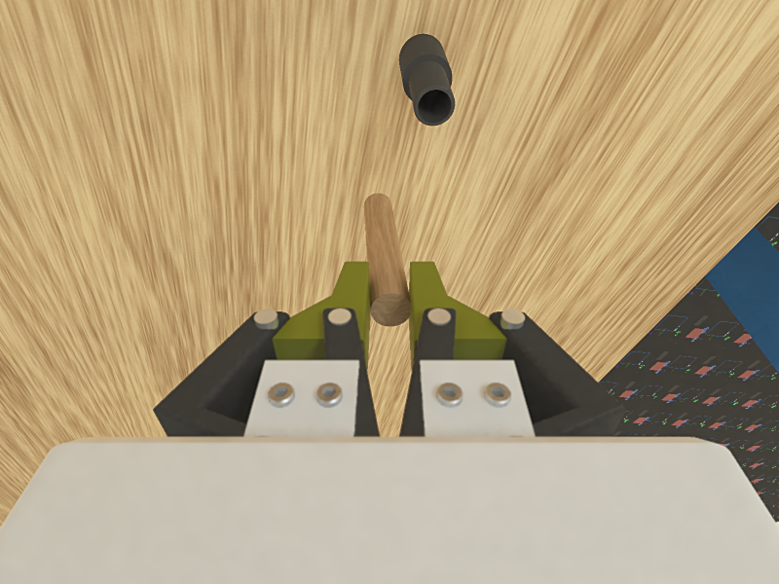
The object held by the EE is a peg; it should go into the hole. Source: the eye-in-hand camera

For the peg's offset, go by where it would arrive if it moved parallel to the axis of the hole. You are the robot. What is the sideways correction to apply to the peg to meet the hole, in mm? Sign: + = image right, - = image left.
+23 mm
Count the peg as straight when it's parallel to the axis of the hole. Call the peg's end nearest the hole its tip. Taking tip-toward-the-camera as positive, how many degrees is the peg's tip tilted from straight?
-12 degrees
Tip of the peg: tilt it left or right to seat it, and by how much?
Right by 3°
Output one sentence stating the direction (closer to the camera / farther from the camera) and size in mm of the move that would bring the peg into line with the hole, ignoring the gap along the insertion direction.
Move it 31 mm closer to the camera.
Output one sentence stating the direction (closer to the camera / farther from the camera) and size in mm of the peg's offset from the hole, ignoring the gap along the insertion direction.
The peg is 31 mm farther from the camera.
